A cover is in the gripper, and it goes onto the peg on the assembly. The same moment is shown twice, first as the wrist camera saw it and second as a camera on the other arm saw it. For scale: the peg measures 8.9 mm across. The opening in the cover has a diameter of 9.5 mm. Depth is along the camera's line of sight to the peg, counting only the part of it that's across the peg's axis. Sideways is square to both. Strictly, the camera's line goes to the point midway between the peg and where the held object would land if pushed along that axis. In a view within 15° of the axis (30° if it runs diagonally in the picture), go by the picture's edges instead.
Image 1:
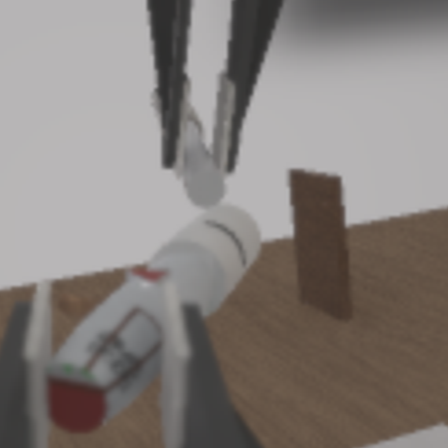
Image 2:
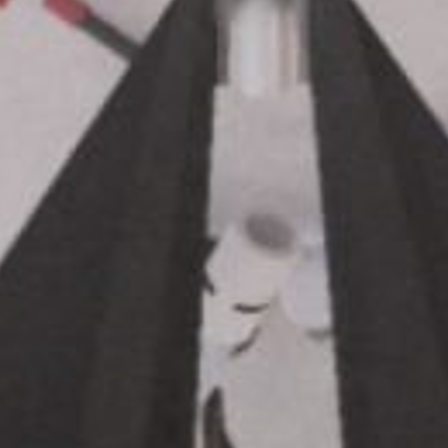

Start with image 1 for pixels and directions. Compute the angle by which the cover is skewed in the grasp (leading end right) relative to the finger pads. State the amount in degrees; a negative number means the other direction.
23

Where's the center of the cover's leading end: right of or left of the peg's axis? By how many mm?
0.3 mm right

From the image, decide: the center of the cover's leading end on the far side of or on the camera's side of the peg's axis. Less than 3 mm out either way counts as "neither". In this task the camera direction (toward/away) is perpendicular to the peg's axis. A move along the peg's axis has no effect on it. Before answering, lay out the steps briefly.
Image 1: leading end at (227, 237), peg at (205, 189)
Image 2: leading end at (269, 231), peg at (262, 82)
Let g be the gap along the axis, d the offset away from image 1's camera, and s the offset to the right in image 1
s ≈ 0.3 mm
In image 1 it looks 10.1 mm out along the axis: 0.27 g + 0.96 d = 10.1
In image 2 it looks 26.9 mm out along the axis: 0.86 g - 0.46 d + 0.23 s = 26.9
Solving: g = 32.0 mm, d = 1.5 mm
So: neither

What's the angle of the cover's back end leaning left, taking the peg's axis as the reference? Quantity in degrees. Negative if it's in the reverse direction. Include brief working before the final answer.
Leading end at (227, 237)
50 mm back along its center line: (133, 335)
If it were straight, that would be at (269, 344)
The difference has a component of 124.4 px left
At about 7.03 px/mm, that's 124.4 / 7.03 = 17.7 mm
Its back end leans asin(17.7 / 50) = 21° that way, so its leading end points right
So: 21
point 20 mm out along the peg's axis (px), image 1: (215, 214)
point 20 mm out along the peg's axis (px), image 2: (263, 182)
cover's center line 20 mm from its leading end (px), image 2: (229, 300)
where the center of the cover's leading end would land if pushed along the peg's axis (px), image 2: (268, 78)
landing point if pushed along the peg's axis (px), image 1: (209, 194)
